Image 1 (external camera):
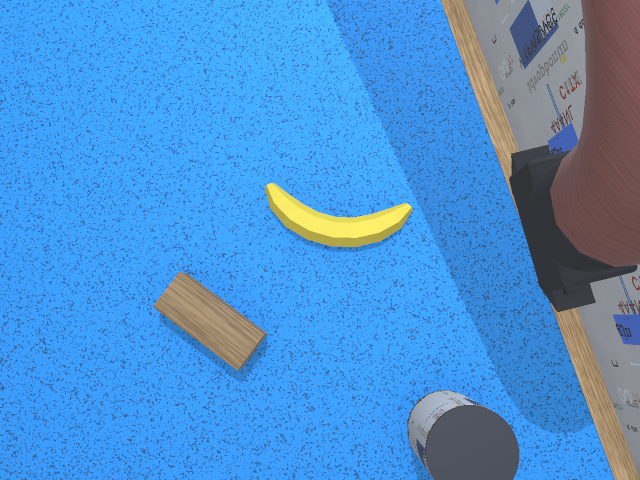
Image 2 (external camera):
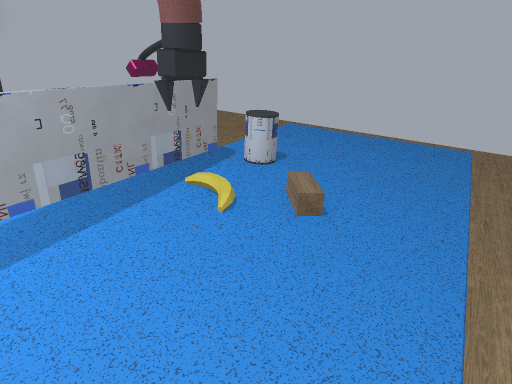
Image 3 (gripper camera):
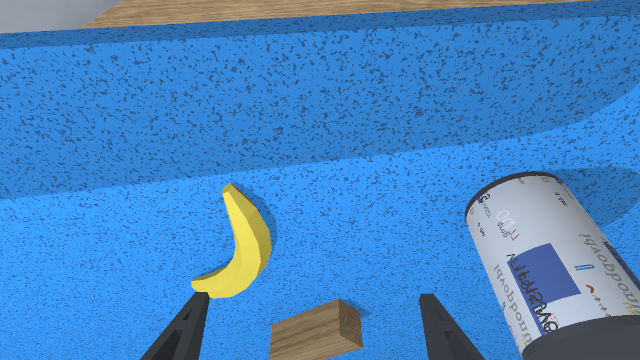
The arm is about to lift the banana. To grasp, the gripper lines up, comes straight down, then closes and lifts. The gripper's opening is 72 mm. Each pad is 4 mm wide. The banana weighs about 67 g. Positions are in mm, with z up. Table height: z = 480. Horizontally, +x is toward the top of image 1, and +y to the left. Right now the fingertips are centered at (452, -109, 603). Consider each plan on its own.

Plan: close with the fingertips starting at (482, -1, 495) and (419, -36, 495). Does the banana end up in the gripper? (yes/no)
no

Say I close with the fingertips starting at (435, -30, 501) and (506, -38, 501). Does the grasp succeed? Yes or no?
No

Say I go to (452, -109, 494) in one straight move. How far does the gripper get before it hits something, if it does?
All the way

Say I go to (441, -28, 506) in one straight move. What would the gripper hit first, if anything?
Nothing
